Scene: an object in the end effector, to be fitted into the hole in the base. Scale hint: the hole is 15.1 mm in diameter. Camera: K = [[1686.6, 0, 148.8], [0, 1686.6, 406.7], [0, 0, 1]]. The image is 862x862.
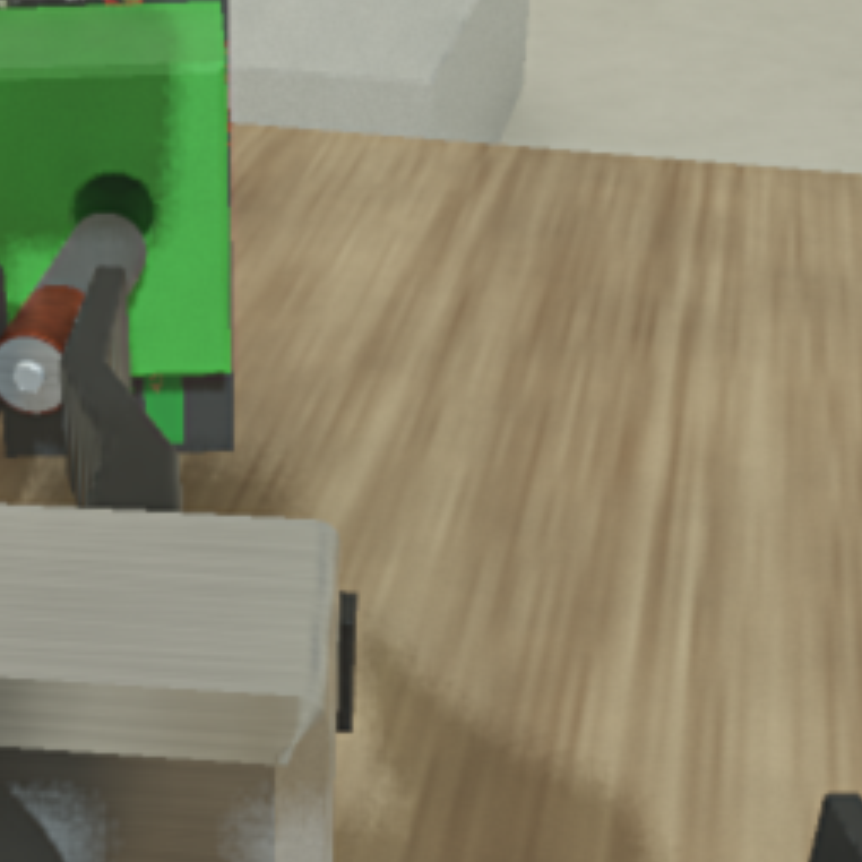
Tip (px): (108, 249)
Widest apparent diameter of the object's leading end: 79 px
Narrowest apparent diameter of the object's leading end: 70 px
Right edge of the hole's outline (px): (154, 216)
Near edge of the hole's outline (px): (116, 176)
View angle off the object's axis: 27°
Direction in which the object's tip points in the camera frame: [0.22, -0.47, 0.85]
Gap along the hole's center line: 0.0104 m
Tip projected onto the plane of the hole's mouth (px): (110, 226)

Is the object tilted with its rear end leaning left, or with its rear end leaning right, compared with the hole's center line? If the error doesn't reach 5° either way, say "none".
Left

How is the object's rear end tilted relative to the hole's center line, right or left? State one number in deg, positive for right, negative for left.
-13

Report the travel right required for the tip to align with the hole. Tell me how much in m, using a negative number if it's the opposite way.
0.0005

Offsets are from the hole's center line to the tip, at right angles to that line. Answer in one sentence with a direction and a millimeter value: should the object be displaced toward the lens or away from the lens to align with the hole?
It should be displaced 2.5 mm toward the lens.

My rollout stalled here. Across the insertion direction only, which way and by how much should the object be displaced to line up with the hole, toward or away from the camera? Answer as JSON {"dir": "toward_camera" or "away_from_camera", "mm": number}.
{"dir": "toward_camera", "mm": 2.5}
